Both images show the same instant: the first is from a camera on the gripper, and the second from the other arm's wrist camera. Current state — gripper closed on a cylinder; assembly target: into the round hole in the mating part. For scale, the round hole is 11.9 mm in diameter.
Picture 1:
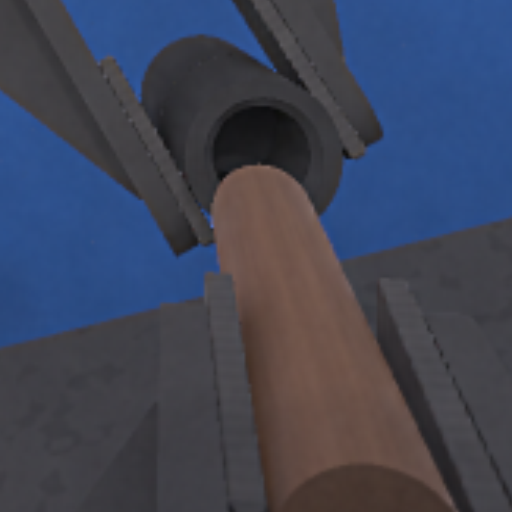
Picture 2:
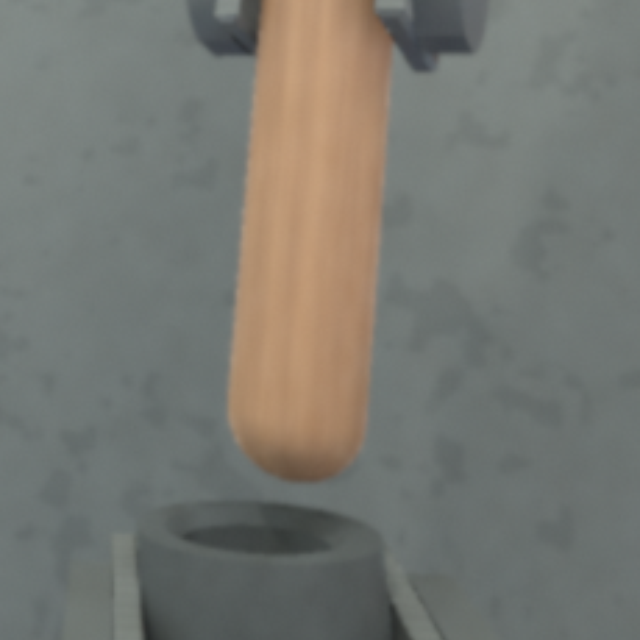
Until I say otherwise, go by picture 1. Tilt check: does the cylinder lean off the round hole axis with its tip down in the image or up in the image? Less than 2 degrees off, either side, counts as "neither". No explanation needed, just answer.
neither
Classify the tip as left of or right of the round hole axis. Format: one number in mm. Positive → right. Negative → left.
-1.7
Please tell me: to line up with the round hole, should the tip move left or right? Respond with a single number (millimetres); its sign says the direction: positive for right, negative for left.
1.7
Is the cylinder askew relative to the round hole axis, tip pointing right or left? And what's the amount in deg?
9 degrees right
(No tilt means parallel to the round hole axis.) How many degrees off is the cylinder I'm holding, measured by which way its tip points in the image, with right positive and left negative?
9°
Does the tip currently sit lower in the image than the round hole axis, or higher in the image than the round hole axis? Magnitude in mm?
4.1 mm lower
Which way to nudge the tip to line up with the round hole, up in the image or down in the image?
Up
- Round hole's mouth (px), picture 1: (264, 157)
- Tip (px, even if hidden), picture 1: (257, 201)
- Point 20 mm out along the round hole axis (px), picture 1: (316, 210)
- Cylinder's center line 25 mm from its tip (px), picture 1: (284, 288)
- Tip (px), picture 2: (290, 478)
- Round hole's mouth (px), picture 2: (254, 528)
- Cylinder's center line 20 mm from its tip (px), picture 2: (308, 241)
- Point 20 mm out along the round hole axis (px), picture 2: (237, 278)
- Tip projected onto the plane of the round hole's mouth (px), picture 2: (293, 520)
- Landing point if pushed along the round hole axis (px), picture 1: (250, 192)
